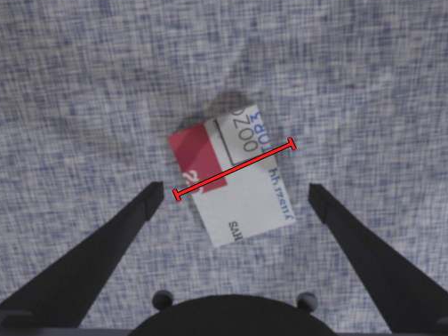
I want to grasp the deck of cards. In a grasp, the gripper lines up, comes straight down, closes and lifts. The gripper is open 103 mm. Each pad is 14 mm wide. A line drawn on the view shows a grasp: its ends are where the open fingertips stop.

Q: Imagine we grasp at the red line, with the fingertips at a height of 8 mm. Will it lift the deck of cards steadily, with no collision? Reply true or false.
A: true
